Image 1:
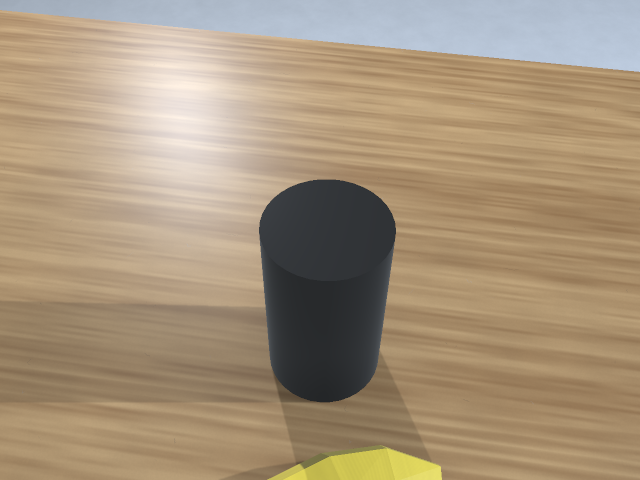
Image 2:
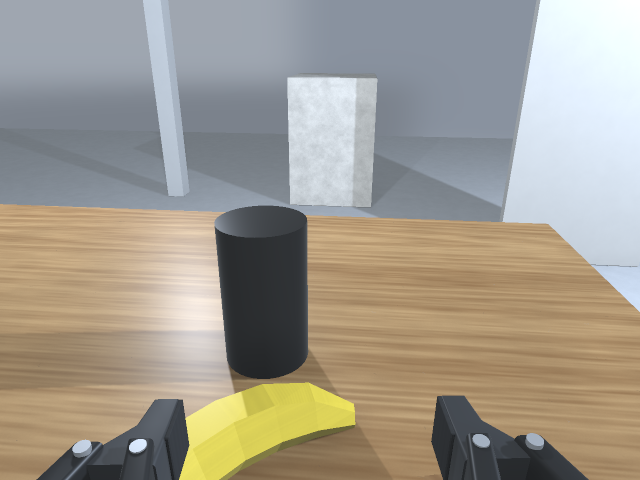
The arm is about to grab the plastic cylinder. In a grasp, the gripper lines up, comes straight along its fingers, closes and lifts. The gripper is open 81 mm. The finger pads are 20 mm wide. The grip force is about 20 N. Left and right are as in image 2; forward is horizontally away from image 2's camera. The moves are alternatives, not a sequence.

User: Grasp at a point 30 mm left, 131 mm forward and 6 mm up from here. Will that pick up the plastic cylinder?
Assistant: Yes.

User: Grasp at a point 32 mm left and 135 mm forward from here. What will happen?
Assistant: It's held firmly, and lifts cleanly.

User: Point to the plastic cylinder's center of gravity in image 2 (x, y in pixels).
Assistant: (264, 290)
